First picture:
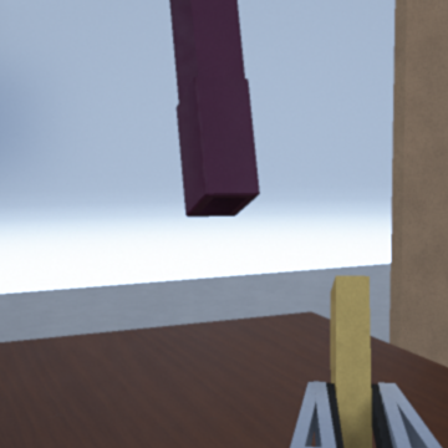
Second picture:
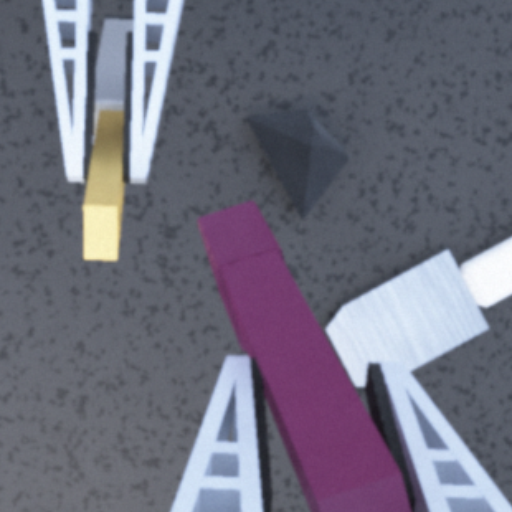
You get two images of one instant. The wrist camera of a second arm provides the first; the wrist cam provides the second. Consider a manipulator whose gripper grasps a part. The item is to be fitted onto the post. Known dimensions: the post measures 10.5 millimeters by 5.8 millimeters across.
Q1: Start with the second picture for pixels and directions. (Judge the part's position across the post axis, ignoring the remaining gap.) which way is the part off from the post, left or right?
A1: right
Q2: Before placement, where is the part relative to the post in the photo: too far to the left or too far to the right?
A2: It's too far to the right.
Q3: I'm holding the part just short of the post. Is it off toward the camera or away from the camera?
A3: It's off toward the camera.
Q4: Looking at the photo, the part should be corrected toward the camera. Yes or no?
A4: No
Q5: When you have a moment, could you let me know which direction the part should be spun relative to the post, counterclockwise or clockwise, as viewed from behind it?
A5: Clockwise
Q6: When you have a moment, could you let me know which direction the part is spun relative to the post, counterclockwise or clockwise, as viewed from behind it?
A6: Counterclockwise
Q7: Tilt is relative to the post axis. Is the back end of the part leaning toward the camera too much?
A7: Yes
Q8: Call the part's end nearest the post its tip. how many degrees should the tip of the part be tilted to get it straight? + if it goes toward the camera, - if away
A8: +7°
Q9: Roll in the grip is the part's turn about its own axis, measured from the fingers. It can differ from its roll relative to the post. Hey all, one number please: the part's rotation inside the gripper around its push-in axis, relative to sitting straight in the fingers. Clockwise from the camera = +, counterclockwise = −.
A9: -19°
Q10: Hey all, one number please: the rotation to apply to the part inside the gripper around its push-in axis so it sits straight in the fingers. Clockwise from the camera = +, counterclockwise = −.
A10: 19°
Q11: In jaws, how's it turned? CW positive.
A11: -19°
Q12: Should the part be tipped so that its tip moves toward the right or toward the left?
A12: Its tip should move toward the right.
